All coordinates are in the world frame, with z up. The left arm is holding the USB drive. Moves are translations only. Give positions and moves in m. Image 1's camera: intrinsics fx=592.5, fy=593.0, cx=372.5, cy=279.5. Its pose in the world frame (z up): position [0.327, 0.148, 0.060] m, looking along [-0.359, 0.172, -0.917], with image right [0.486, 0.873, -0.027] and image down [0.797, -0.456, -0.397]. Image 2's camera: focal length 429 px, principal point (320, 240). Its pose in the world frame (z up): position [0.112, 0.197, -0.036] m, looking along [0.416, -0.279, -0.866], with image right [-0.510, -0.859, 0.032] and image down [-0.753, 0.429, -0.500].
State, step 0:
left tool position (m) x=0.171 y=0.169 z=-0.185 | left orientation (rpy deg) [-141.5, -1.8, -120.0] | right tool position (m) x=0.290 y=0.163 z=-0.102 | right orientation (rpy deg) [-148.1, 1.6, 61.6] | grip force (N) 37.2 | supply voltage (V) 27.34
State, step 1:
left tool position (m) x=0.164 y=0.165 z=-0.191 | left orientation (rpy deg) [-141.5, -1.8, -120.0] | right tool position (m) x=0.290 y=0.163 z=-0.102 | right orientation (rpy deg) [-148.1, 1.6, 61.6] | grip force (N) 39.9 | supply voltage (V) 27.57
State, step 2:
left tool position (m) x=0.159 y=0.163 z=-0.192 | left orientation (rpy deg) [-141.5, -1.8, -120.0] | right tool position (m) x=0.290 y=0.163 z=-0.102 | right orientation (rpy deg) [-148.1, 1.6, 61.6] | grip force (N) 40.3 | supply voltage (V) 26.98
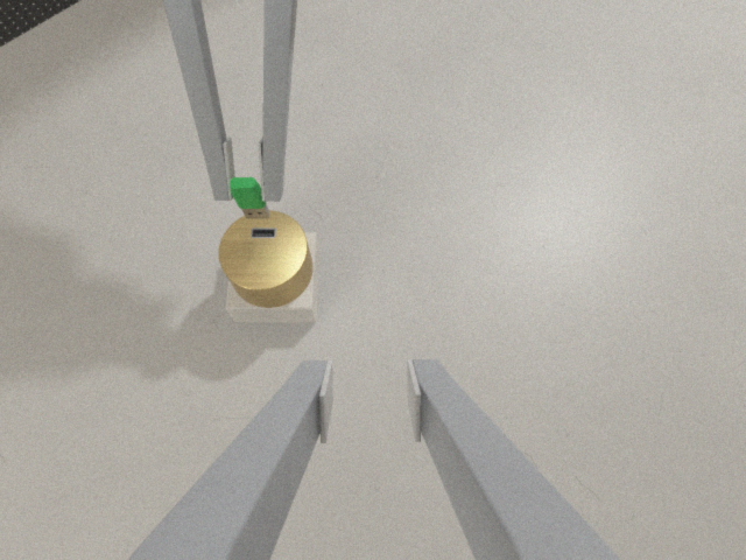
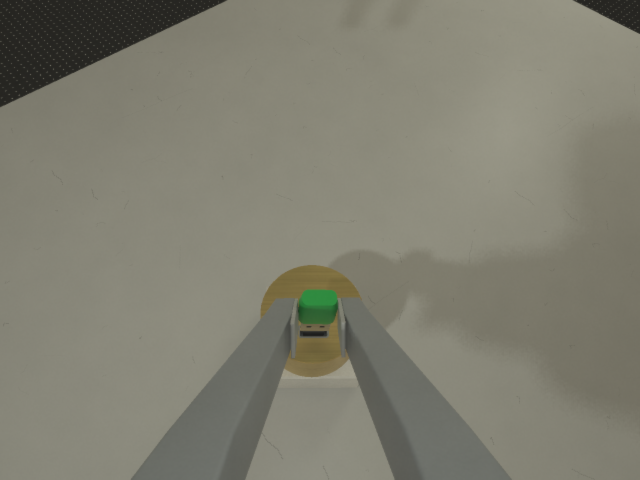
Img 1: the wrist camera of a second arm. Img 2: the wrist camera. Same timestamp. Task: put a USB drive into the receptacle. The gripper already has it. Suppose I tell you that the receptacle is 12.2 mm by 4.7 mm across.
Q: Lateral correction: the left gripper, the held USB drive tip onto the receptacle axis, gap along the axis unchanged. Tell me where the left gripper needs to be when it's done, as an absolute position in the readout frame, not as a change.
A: x=0.161 y=0.162 z=-0.192
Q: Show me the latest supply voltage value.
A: 26.98 V
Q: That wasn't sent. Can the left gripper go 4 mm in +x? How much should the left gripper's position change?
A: x=0.004 y=0.000 z=0.000
